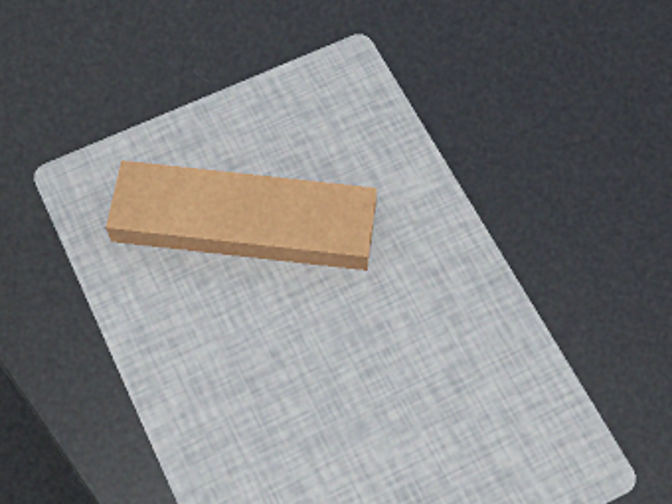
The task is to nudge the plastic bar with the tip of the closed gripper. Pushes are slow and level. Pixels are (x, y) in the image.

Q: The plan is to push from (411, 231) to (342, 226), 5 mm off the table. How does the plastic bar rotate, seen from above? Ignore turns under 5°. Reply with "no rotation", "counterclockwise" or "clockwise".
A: no rotation
